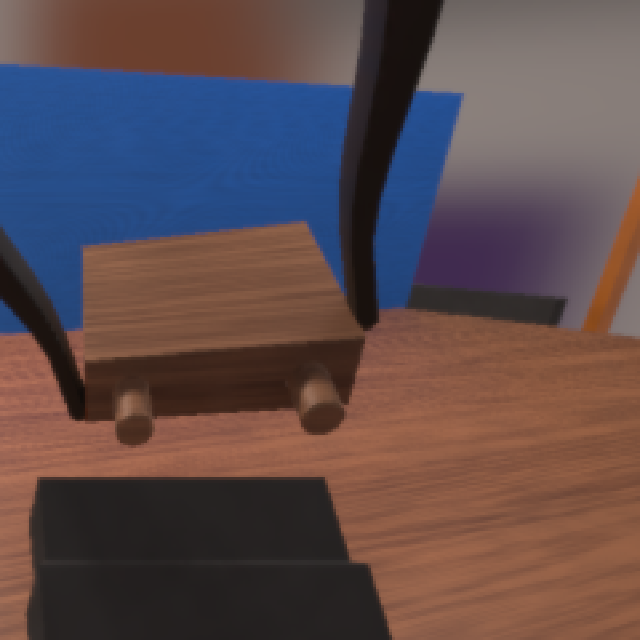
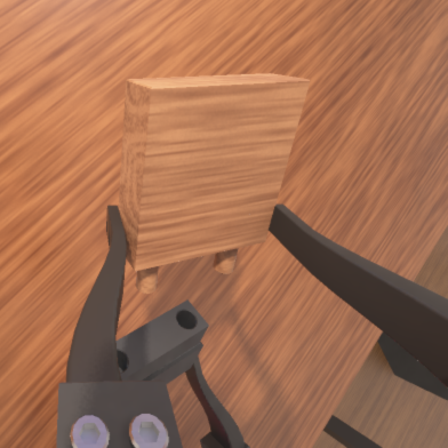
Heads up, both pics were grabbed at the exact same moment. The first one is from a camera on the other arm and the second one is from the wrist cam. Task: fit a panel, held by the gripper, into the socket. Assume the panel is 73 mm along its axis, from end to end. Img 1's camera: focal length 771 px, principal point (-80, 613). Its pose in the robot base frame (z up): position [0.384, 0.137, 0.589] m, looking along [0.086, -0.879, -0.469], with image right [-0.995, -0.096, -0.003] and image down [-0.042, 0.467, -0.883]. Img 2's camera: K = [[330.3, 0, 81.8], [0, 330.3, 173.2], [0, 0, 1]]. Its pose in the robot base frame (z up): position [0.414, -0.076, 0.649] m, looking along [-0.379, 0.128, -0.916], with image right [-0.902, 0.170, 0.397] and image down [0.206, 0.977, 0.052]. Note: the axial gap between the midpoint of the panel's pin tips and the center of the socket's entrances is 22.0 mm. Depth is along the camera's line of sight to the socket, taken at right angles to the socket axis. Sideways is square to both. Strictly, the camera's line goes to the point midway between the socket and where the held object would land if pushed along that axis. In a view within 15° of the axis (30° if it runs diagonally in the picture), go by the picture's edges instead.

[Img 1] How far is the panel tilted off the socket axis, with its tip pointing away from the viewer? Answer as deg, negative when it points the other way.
-16

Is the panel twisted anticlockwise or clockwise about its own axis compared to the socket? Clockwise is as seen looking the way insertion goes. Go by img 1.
clockwise

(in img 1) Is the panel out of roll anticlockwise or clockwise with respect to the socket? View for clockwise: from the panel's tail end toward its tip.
clockwise

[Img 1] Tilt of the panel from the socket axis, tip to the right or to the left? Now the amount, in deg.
1° left

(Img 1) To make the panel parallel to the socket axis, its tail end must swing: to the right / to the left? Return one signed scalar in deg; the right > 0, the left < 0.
-1

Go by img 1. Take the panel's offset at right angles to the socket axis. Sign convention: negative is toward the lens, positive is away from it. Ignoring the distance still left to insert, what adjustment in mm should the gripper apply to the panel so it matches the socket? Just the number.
-12.5

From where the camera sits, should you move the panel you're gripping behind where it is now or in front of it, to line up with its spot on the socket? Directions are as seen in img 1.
In front

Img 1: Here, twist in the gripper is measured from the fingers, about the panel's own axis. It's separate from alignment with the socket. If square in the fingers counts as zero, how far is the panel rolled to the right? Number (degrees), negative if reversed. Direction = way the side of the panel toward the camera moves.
16
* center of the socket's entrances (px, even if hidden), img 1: (170, 500)
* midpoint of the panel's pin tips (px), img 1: (227, 426)
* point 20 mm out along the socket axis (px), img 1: (153, 410)
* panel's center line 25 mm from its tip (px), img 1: (210, 359)
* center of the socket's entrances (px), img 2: (153, 338)
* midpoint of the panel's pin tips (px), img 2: (185, 277)
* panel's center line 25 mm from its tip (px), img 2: (195, 221)
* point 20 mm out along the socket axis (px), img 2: (162, 314)
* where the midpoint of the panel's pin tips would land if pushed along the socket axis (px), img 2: (174, 306)
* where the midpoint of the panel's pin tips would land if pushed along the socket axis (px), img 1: (250, 521)
